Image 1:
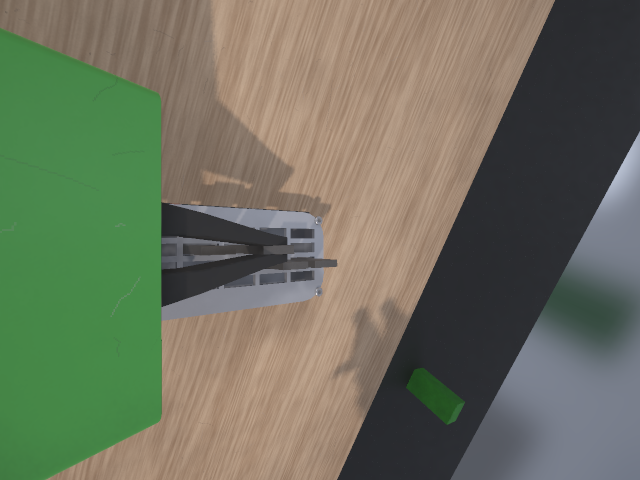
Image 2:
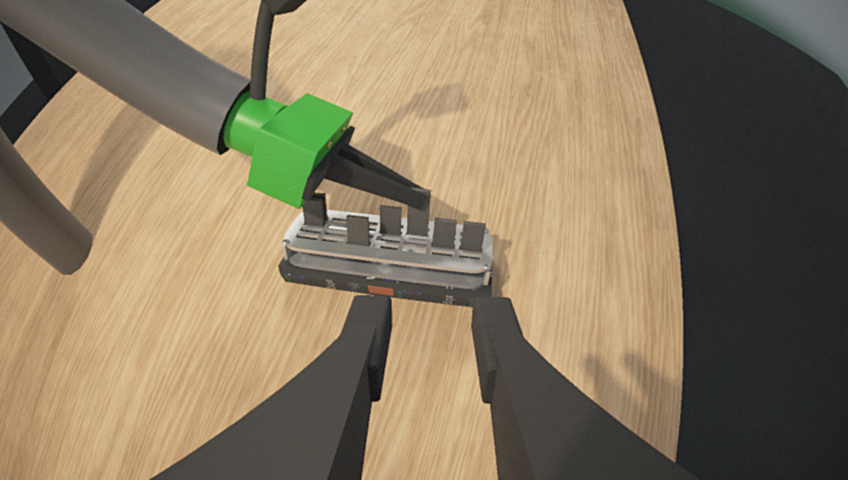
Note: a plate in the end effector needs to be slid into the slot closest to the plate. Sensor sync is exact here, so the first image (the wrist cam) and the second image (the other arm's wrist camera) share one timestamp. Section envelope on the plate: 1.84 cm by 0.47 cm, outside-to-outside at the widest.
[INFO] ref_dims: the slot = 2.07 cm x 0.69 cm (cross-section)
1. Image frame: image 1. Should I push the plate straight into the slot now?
Yes. It's lined up and straight, so guide it straight in.
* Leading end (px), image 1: (241, 248)
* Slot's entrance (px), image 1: (240, 248)
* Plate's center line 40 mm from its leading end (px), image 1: (275, 249)
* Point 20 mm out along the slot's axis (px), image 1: (255, 249)
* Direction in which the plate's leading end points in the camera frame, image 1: [-0.62, 0.01, 0.78]
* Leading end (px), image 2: (417, 233)
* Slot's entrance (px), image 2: (417, 235)
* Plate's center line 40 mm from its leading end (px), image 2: (419, 193)
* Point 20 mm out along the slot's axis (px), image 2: (418, 216)
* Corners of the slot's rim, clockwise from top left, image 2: (406, 232), (429, 234), (428, 239), (404, 236)
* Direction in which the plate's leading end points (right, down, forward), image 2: [-0.05, 0.81, 0.59]
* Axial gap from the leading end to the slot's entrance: 2.1 mm
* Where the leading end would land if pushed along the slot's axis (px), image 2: (417, 235)
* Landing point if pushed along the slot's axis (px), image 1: (240, 248)
